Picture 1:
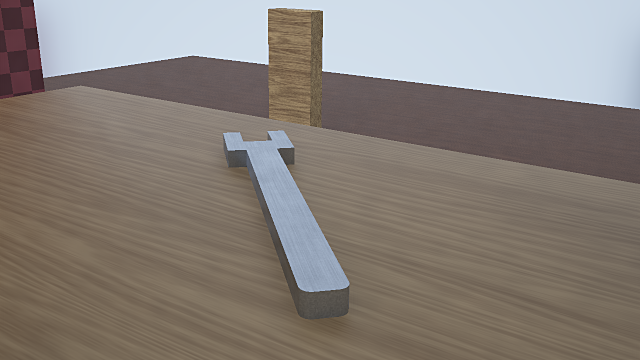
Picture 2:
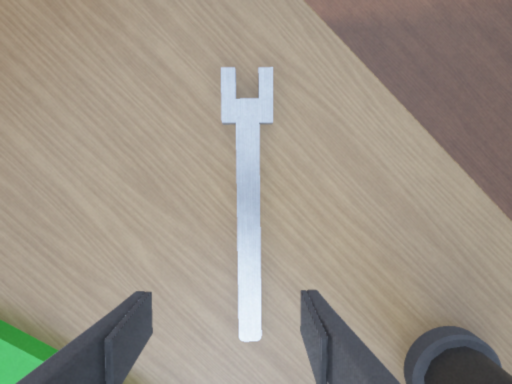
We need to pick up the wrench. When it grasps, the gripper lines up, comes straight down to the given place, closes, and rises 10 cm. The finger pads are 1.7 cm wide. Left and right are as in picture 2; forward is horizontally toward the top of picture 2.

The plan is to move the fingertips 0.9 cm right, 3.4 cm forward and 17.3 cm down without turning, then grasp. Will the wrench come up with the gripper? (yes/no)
yes

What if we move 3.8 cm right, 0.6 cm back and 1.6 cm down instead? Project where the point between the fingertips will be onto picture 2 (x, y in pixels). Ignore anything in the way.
[312, 307]
